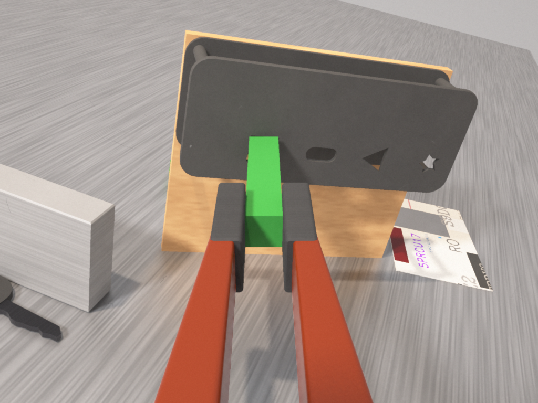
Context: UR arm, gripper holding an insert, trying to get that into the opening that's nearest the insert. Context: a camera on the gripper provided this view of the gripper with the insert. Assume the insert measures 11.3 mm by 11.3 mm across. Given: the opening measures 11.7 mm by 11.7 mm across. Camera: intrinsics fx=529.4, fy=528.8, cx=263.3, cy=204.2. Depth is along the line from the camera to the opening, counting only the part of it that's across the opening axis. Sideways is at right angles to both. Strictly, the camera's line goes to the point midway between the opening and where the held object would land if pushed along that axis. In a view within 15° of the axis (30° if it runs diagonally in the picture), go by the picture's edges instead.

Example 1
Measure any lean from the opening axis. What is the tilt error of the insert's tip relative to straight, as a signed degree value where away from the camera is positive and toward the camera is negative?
+6.7°
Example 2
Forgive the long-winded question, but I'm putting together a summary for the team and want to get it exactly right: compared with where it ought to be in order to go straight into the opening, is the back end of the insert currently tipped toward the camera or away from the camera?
Toward
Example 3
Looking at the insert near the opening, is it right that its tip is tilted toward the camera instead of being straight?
No
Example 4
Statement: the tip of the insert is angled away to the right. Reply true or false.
true
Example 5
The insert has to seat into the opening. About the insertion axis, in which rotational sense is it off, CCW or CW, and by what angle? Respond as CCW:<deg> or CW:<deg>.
CCW:10.8
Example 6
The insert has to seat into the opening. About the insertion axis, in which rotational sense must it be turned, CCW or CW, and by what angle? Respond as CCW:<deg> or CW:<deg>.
CW:10.8
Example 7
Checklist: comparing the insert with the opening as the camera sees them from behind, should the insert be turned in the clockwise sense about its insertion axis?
Yes
